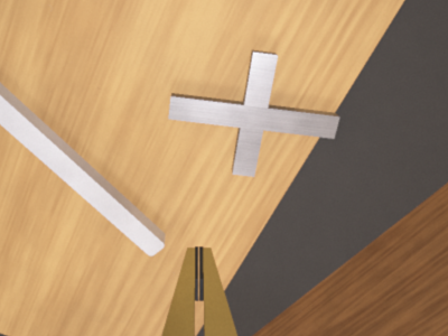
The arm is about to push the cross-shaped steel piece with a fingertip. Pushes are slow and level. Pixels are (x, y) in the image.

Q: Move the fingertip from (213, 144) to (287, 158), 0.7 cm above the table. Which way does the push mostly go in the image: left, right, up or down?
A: right

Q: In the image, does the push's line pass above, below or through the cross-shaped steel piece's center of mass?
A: Below it

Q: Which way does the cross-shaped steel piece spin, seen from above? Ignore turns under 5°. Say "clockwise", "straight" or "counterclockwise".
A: counterclockwise
